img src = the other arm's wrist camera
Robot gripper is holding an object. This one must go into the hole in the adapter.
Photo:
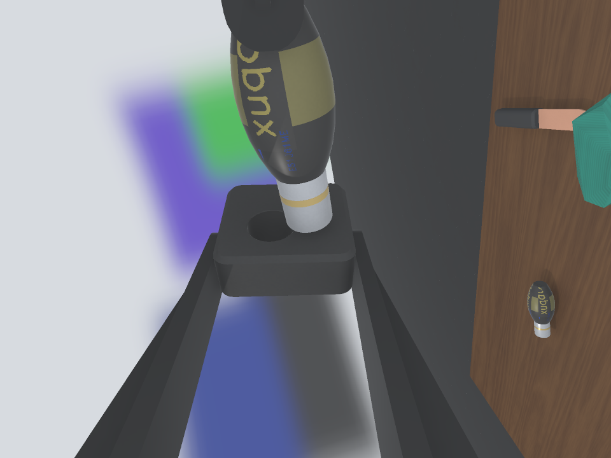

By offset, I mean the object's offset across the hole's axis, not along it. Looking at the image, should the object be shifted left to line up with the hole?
Yes
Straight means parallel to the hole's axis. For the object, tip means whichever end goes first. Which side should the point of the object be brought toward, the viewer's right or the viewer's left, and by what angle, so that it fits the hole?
The viewer's left, 9°
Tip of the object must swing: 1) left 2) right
1
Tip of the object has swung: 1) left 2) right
2
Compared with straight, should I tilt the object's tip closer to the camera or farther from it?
Farther from the camera.
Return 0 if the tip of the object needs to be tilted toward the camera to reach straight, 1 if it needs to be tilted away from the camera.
1
